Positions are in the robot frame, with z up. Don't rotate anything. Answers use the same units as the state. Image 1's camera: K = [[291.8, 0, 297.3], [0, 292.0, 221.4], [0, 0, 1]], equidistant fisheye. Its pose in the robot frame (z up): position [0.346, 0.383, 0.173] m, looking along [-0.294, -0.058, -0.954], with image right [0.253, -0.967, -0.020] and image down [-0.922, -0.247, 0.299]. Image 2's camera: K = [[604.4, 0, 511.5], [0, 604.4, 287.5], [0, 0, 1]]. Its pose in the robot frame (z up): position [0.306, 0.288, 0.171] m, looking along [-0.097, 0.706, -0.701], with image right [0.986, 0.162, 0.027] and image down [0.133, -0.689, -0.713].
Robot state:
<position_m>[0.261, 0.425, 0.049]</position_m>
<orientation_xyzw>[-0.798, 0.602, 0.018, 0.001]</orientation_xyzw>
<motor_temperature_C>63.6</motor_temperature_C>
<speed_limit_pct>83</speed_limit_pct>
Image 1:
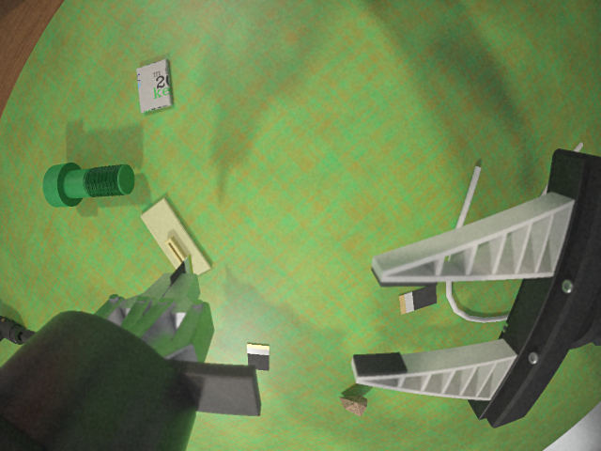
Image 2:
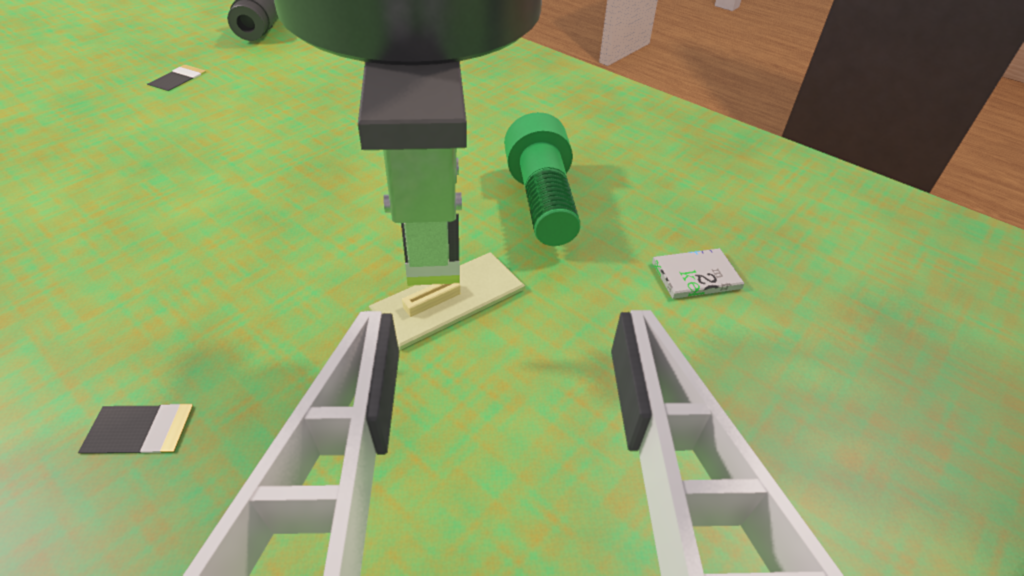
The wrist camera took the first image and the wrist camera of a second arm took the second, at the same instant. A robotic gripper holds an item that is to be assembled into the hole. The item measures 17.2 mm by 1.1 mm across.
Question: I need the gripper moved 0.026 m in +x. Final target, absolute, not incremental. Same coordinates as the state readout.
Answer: [0.287, 0.425, 0.049]
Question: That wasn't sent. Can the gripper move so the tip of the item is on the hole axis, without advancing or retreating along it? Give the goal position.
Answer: [0.254, 0.444, 0.049]
